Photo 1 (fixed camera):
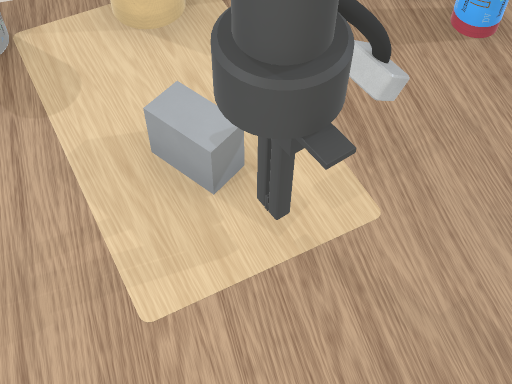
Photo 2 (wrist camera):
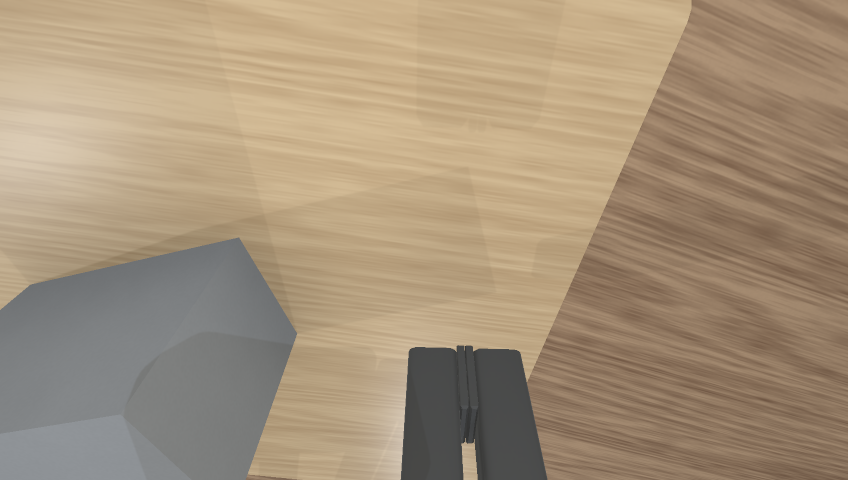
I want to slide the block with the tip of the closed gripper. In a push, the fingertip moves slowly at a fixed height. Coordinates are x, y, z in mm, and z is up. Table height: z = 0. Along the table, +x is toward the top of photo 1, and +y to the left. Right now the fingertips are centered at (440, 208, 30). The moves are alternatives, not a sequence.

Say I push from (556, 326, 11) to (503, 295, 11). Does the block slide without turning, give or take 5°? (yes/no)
no

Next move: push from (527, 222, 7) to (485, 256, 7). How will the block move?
It slides, and turns clockwise by about 40° (seen from above).

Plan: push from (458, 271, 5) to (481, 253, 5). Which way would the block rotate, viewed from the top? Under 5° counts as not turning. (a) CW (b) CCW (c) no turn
b

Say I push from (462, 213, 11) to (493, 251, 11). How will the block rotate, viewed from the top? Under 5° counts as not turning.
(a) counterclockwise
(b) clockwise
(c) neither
c

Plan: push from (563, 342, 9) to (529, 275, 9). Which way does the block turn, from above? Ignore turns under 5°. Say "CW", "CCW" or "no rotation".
CW

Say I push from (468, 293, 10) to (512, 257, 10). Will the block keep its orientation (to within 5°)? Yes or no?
No

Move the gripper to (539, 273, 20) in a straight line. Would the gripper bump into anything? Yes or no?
Yes

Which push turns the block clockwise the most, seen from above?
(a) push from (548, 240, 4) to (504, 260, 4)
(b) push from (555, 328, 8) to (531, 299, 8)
(a)

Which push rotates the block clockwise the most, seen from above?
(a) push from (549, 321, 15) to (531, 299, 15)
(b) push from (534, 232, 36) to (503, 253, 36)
(b)

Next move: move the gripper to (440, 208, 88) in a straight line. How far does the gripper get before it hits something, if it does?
All the way
